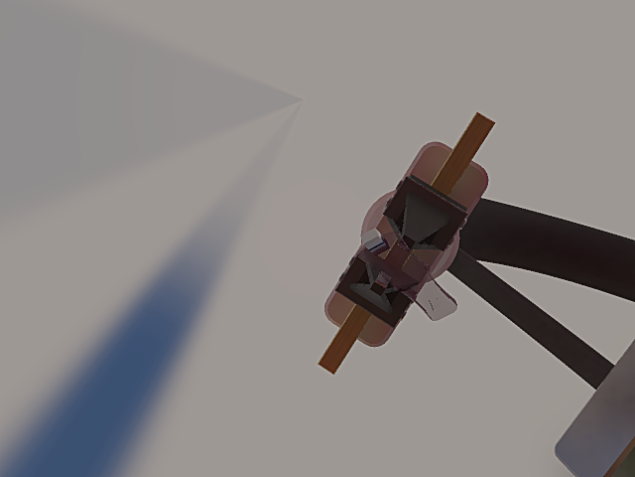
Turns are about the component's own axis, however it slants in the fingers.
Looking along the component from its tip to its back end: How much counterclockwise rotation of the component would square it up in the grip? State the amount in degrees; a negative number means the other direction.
26
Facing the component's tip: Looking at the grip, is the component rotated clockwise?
Yes
